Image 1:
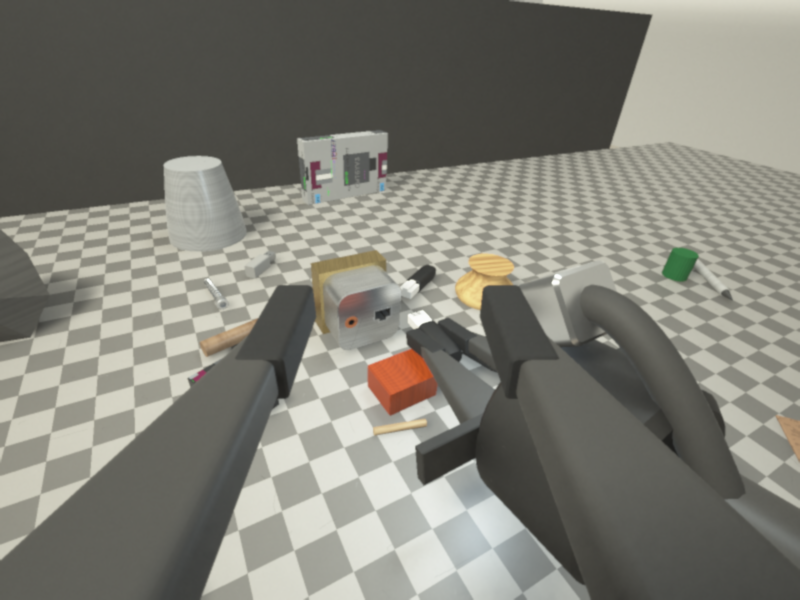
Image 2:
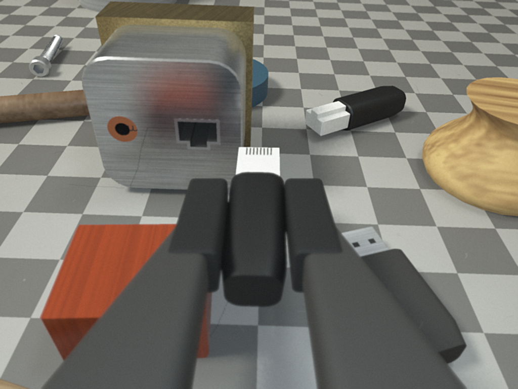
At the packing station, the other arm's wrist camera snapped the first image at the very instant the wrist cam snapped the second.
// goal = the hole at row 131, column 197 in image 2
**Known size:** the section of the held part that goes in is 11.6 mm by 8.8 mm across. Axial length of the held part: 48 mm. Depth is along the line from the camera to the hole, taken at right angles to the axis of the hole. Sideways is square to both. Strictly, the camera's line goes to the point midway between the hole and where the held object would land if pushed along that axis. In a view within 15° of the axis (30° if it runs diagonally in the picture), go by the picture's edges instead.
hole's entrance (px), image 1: [382, 313]
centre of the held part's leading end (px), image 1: [415, 316]
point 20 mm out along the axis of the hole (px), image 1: [396, 329]
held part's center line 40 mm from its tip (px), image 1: [446, 350]
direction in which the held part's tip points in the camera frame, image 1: [-0.47, -0.51, 0.72]
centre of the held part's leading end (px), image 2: [259, 156]
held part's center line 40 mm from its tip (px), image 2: [254, 260]
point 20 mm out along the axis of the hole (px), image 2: [188, 170]
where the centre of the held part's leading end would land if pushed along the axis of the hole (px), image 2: [259, 136]
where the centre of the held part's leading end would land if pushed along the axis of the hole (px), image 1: [407, 307]
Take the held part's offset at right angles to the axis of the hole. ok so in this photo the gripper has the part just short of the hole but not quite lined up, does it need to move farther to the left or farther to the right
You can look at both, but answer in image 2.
farther to the left
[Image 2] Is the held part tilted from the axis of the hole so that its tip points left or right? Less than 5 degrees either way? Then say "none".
none
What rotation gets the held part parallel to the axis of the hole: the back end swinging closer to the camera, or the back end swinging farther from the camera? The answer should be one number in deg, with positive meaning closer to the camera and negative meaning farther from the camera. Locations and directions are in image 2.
0
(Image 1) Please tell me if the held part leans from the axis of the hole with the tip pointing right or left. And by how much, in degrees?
right, 1 degree
